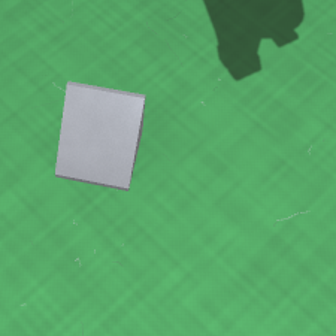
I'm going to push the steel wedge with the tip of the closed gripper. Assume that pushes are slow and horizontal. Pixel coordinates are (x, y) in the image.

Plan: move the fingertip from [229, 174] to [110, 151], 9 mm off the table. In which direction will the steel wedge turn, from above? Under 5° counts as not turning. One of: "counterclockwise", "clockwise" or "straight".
clockwise

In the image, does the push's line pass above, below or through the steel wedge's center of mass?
Below it

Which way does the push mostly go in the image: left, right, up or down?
left
